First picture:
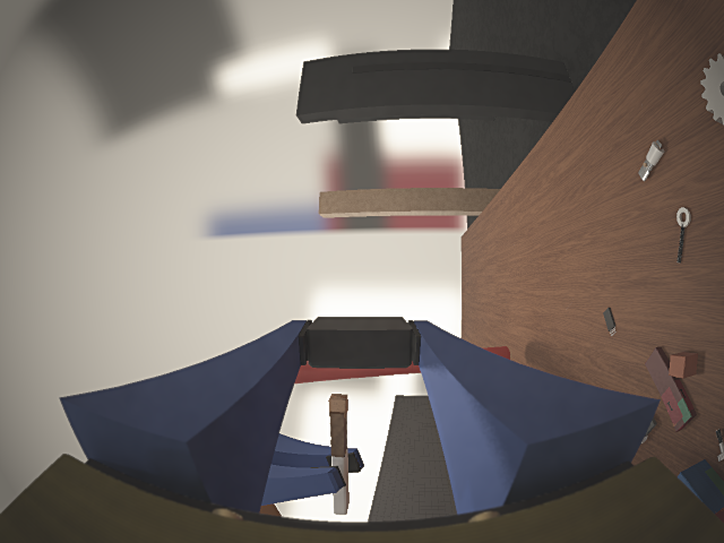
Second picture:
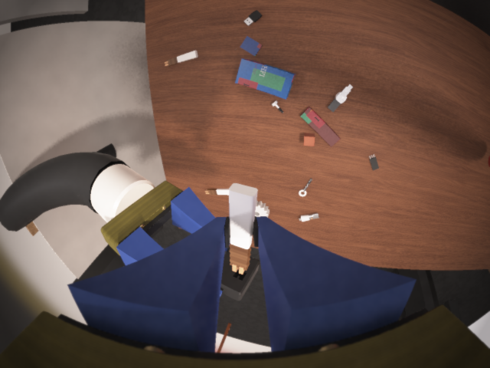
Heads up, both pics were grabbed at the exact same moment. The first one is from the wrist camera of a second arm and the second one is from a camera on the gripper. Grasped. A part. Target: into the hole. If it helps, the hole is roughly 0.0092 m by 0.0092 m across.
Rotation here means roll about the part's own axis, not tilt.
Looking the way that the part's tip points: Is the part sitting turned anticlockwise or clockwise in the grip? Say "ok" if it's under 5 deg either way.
Clockwise
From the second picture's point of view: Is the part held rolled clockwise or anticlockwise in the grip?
Clockwise
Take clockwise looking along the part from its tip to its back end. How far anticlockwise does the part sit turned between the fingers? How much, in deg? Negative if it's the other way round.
+22
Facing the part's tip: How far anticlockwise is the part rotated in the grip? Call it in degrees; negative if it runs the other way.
+22
